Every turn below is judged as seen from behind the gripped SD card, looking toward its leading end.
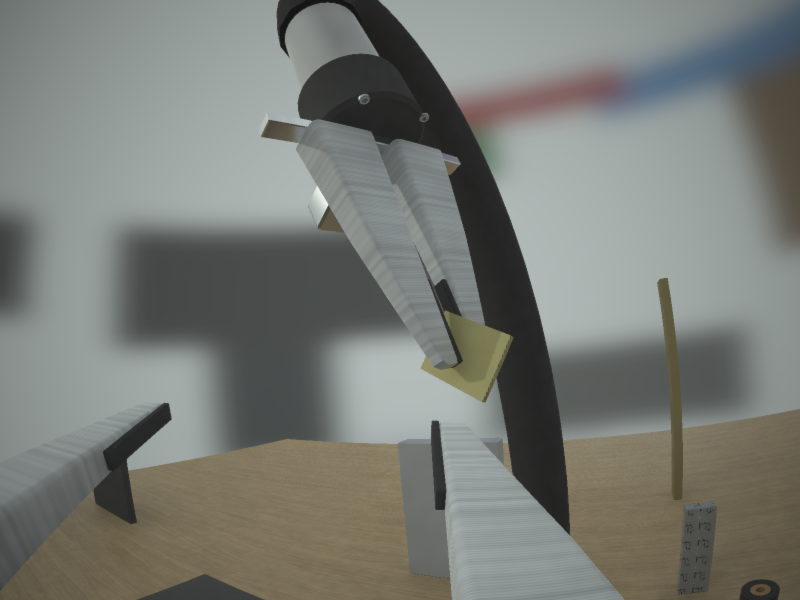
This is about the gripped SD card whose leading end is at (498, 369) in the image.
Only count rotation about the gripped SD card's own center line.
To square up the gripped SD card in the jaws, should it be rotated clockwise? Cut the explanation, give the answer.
yes

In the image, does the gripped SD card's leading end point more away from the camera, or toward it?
toward

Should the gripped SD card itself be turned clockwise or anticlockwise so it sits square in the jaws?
clockwise
